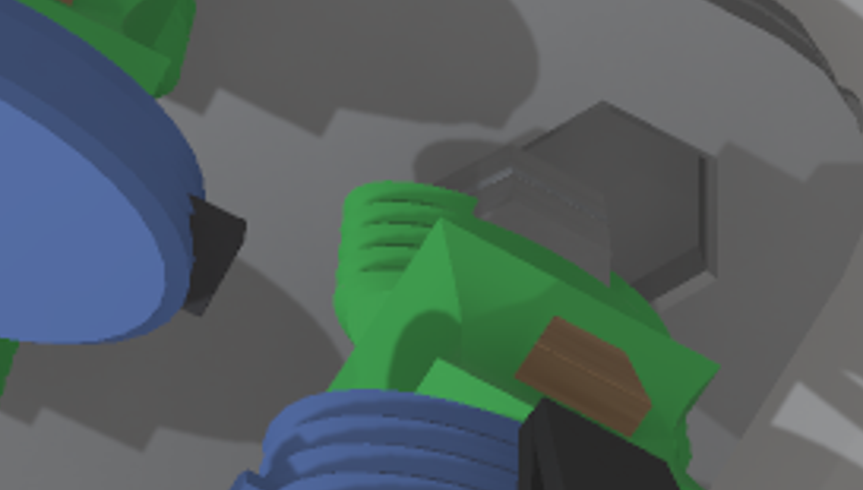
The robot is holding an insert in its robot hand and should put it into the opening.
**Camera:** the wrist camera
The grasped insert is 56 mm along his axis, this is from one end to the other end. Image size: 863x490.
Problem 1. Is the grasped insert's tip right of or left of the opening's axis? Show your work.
Tip at [508, 236], opening at [603, 223]
Gap along the axis ≈ 3.2 mm
Pushed straight in, it lands at [506, 219]
Its miss has a component of 95.4 px left
Scale that way ≈ 11.99 px/mm
Offset = 95.4 / 11.99 = 8.0 mm
So: Left
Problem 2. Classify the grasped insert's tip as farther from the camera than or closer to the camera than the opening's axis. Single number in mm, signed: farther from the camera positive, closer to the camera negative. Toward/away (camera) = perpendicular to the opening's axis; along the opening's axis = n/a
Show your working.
Tip at [508, 236], opening at [603, 223]
Gap along the axis ≈ 3.2 mm
Pushed straight in, it lands at [506, 219]
Its miss has a component of 19.4 px closer to the camera
Scale that way ≈ 11.07 px/mm
Offset = 19.4 / 11.07 = 1.8 mm
So: -1.8
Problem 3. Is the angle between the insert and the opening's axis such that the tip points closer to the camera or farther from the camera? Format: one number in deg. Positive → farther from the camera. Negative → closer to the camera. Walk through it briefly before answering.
If it were straight, the insert would be seen about 25° from end-on
It's seen about 28° from end-on
Its back end leans 28 - 25 = 3° farther from the camera, so its tip points closer to the camera
So: -3
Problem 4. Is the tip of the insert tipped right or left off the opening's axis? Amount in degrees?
Right, 2°
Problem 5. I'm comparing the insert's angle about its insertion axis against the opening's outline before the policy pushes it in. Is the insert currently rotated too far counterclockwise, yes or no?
No.
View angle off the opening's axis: 25°
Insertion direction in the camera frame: [-0.04, -0.24, 0.97]
